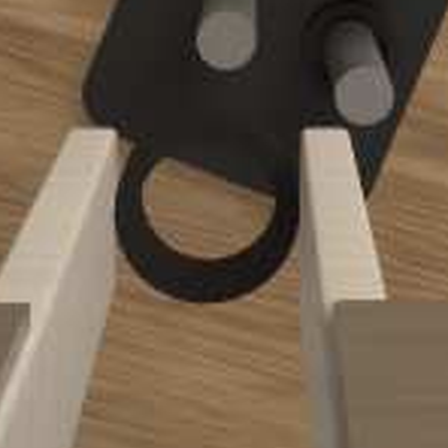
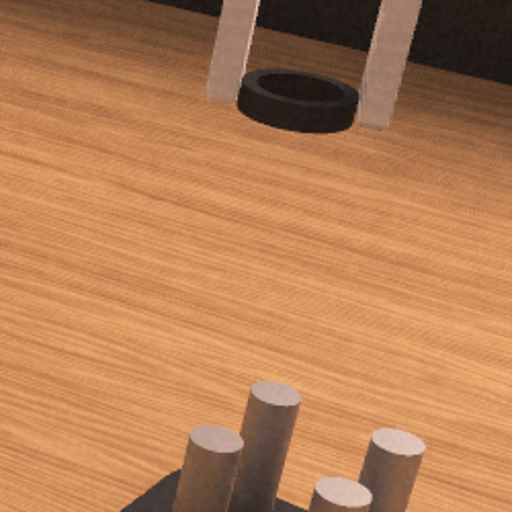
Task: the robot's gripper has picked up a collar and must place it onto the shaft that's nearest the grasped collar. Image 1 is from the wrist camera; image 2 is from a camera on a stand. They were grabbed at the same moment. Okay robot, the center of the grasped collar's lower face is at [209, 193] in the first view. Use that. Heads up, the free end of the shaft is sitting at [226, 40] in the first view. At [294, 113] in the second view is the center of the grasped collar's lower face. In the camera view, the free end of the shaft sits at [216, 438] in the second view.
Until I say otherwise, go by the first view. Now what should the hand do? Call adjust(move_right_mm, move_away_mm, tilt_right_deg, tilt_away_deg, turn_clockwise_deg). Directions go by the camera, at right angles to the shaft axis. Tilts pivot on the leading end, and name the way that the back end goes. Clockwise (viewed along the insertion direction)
adjust(0.1, 1.8, 0, 0, 0)
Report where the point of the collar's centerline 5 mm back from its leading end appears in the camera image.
[207, 207]
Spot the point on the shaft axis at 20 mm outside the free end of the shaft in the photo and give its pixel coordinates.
[223, 66]
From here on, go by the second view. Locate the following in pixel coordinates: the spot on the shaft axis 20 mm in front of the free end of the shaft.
[232, 371]
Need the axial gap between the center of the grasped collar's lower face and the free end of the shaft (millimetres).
87.3
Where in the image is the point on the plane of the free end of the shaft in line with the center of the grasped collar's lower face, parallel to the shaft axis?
[217, 435]
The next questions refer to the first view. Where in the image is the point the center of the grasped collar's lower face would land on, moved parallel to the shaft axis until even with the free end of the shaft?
[226, 32]
